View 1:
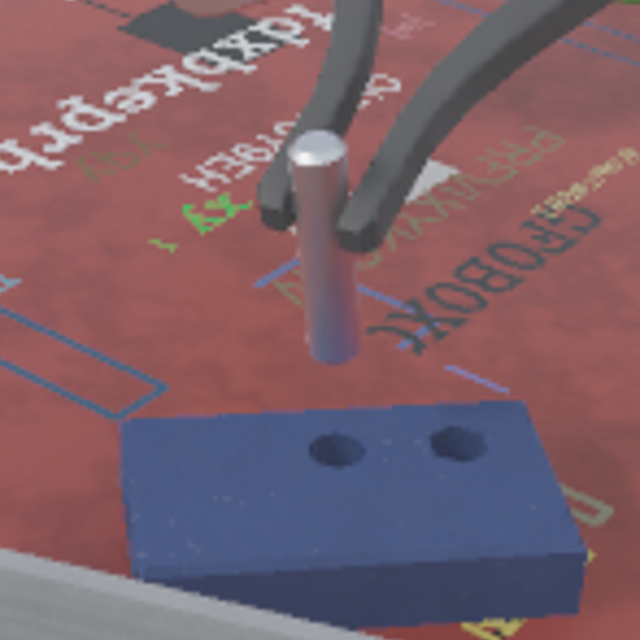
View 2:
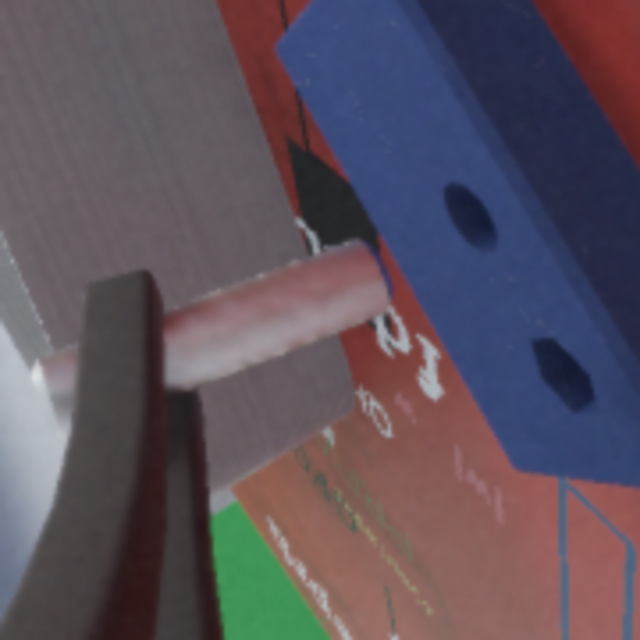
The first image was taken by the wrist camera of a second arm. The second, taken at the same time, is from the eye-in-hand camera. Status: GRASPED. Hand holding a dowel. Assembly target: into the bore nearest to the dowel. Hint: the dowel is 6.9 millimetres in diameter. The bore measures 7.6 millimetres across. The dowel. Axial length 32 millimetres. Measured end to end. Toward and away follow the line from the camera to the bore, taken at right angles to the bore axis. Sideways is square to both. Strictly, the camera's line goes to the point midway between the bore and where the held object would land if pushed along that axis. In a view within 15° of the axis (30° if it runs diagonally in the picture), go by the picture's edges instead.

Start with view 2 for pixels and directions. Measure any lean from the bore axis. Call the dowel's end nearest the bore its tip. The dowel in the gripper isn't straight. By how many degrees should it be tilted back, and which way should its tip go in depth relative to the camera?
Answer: 4°, tip away from the camera
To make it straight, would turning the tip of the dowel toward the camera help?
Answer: No
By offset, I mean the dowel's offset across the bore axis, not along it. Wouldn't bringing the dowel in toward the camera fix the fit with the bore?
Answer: No
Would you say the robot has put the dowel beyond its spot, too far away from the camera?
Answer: No
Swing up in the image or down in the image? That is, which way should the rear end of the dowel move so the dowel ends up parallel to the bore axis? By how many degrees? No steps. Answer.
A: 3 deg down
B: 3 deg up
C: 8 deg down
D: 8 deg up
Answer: C
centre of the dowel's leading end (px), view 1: [336, 353]
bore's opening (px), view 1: [336, 450]
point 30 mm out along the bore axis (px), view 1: [348, 249]
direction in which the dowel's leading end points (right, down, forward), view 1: [0.07, 0.74, 0.67]
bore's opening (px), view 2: [470, 217]
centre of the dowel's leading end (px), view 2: [379, 272]
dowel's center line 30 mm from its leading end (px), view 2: [59, 394]
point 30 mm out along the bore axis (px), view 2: [201, 369]
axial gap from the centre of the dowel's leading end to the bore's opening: 12.5 mm
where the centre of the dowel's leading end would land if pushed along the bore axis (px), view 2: [489, 210]
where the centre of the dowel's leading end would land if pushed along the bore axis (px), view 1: [331, 432]
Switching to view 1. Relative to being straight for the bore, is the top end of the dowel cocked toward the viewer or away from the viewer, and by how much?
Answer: Toward the viewer, 6°
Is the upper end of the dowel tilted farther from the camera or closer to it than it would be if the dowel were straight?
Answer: closer
